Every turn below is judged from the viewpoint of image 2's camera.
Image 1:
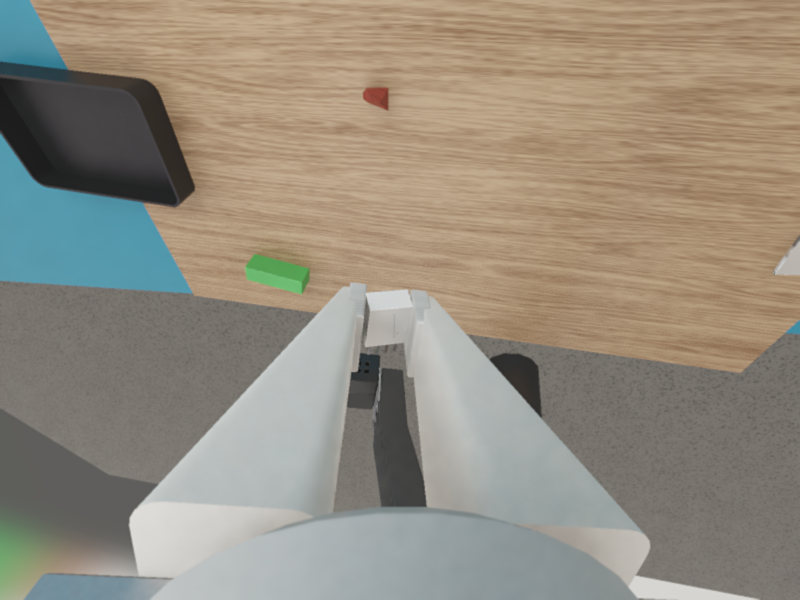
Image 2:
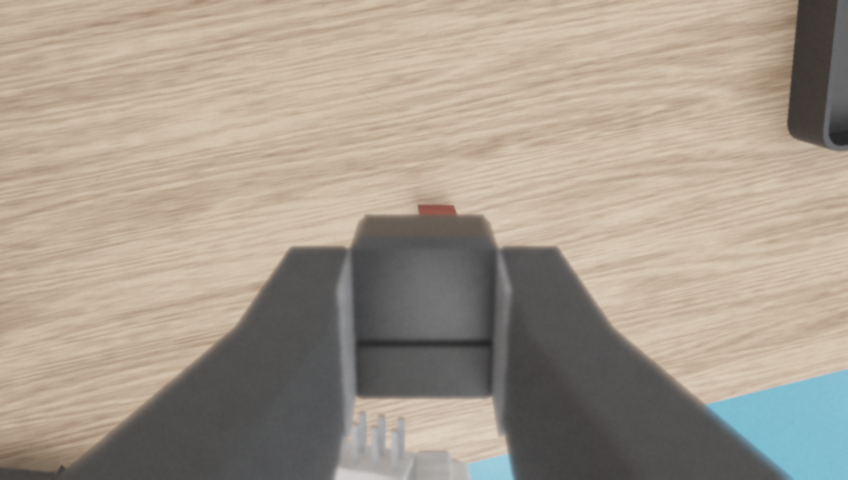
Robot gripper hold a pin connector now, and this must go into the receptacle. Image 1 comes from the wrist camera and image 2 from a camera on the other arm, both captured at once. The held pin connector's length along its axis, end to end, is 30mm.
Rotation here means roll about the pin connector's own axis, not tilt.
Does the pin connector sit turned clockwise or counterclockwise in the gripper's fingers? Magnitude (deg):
clockwise, 15°
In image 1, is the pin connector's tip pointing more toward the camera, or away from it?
away
